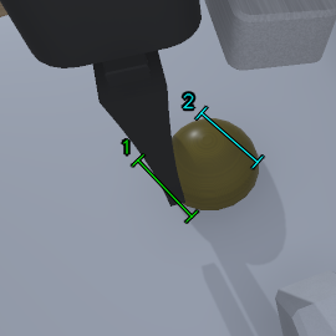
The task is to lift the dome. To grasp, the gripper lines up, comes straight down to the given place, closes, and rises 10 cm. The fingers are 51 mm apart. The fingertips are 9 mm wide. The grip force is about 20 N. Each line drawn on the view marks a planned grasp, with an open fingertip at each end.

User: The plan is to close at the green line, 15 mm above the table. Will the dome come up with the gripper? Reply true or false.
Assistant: false
